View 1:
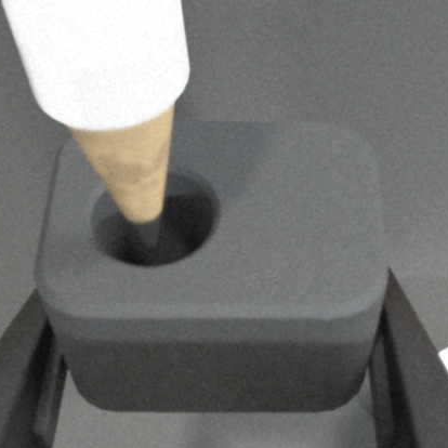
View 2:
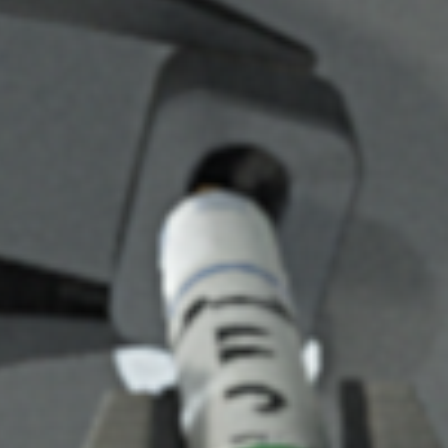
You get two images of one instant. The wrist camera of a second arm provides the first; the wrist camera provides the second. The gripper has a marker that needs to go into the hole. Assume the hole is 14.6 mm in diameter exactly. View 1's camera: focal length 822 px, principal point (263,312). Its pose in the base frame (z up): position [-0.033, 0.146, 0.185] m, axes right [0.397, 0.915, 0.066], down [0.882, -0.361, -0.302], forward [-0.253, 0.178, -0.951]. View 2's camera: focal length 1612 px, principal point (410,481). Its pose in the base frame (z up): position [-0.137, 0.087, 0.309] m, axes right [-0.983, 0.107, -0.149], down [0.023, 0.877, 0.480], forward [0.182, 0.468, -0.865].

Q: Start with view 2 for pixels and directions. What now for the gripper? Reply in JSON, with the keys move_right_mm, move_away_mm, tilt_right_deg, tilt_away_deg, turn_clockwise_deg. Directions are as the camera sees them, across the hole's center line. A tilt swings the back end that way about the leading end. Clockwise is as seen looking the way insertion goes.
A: {"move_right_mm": 4.5, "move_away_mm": 1.3, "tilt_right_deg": -2, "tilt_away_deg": 2, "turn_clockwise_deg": 0}

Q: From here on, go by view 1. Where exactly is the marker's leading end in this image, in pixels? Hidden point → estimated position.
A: (150,242)

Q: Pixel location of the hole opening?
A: (152,212)

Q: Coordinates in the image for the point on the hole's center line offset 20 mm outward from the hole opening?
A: (130,79)

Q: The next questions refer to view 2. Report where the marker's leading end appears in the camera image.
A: (208,188)

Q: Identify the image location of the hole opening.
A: (240,194)

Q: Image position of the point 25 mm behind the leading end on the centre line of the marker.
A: (219,249)

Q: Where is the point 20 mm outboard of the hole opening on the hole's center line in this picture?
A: (246,248)

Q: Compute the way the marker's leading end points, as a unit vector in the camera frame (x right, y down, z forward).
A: [-0.17, -0.47, 0.87]

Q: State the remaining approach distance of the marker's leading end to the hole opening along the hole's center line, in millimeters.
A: 0.4 mm

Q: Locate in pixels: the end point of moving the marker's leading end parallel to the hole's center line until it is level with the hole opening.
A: (208,187)

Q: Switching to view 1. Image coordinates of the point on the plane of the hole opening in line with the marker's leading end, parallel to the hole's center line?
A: (151,244)

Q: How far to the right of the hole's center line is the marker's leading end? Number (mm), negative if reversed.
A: -0.7

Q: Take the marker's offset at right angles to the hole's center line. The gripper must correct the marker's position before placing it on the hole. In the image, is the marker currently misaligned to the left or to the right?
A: To the left

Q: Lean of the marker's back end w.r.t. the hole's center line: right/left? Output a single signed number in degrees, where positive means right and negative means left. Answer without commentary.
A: -2
